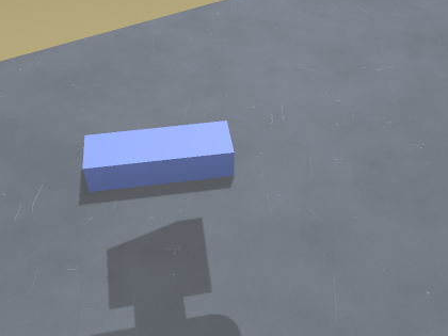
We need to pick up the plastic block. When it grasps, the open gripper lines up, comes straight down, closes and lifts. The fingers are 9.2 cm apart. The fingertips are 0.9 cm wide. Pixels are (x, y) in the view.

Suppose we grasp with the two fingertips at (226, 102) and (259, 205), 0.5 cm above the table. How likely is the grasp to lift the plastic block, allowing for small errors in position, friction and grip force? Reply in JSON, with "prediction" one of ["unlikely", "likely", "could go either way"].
{"prediction": "could go either way"}
